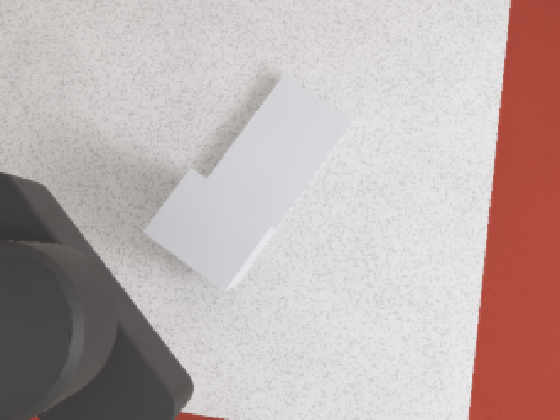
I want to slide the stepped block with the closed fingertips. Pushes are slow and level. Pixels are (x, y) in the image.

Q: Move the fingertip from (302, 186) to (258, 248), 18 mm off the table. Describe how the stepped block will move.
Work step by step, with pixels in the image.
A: In the image, it goes mostly down.
The center of mass is at (231, 211).
The push's line passes right of the center of mass.
Pushing down, right of the center of mass, turns it clockwise.
Answer: It slides, and turns clockwise by about 25° (seen from above).
